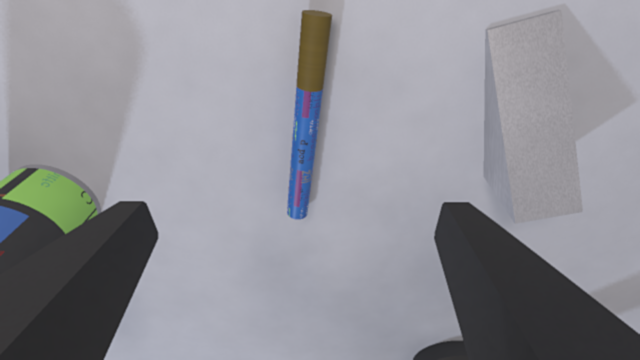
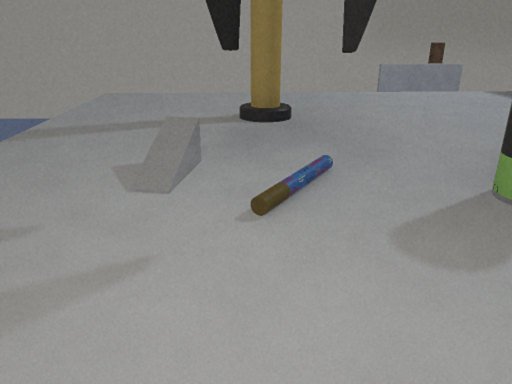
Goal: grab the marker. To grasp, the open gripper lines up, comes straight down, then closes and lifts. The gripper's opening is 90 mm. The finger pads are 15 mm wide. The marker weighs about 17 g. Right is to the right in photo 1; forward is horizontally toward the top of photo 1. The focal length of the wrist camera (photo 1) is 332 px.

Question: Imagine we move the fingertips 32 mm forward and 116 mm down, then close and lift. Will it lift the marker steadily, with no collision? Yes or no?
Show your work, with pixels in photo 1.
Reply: Open fingertips: [225, 31] and [391, 30]
Their height above the table: 8 mm
Way in: clear.
The fingers overlap it by 8 mm from their tips.
Width at the pads: 16 mm
Once gripped, the pads press on it head-on.
Weight: about 17 g
Center of mass: [305, 131], 61 mm horizontally from the middle of where it's gripped
The pads can hold that.
Answer: Yes
